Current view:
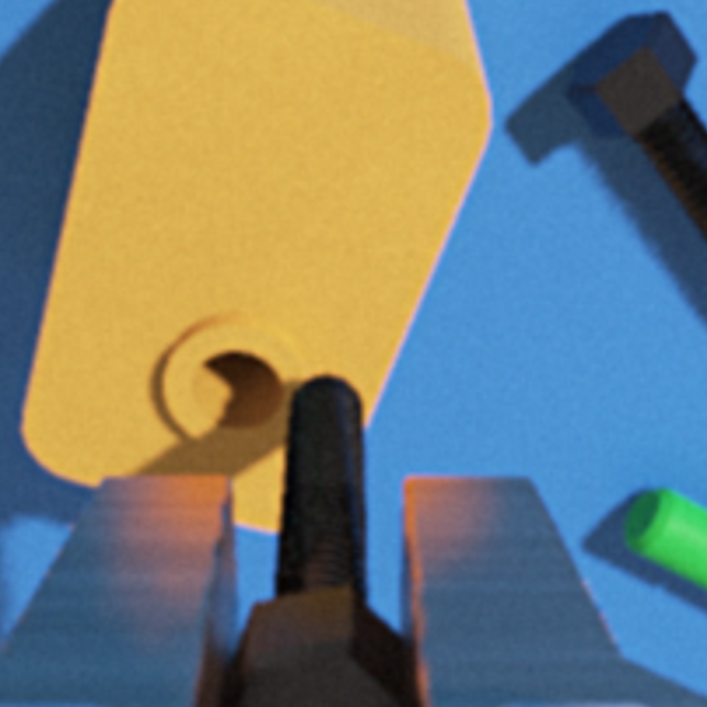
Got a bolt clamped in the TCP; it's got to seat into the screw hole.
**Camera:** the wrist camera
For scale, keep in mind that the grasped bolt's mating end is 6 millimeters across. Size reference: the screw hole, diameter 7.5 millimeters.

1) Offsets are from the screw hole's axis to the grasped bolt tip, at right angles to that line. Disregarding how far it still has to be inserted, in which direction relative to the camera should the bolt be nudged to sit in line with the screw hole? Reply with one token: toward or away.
away
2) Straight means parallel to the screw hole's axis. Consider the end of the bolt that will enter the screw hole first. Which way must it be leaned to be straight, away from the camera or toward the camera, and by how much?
Toward the camera, 9.5°
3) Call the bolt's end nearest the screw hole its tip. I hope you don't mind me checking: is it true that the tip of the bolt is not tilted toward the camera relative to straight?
Yes
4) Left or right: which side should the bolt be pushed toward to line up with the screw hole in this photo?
left
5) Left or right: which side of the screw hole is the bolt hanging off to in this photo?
right
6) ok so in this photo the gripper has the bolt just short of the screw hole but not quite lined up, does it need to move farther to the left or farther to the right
farther to the left
